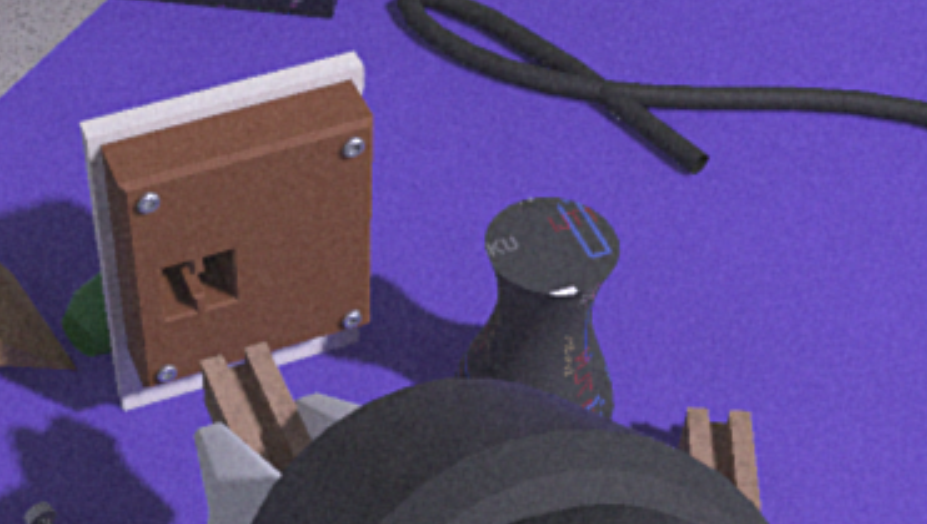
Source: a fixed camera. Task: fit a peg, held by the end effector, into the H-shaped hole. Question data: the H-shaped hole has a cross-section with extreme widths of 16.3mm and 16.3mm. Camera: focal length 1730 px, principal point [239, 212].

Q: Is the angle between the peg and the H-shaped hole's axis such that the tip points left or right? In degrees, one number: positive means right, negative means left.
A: 0
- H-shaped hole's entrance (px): [199, 285]
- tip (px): [233, 371]
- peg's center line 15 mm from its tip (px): [257, 424]
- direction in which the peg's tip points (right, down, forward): [-0.33, -0.66, 0.67]
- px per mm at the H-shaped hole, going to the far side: 2.9
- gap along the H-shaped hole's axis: 2.54 cm
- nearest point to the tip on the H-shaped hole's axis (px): [237, 369]
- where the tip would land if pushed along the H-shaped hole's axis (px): [196, 288]
